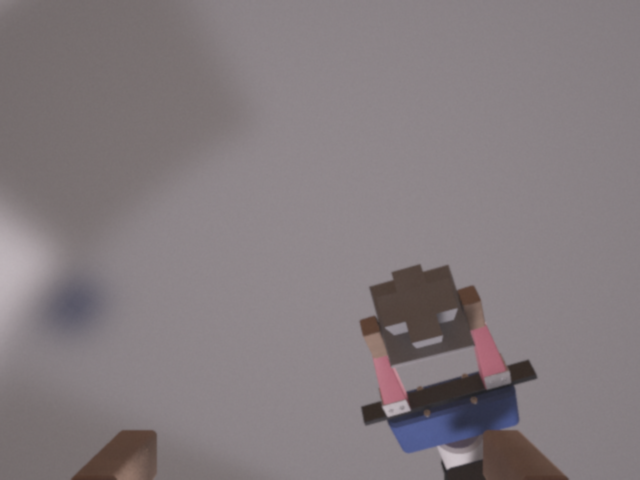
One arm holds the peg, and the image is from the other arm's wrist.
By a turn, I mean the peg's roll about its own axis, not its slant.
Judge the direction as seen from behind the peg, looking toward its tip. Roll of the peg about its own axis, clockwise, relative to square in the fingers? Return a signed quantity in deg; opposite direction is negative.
-2
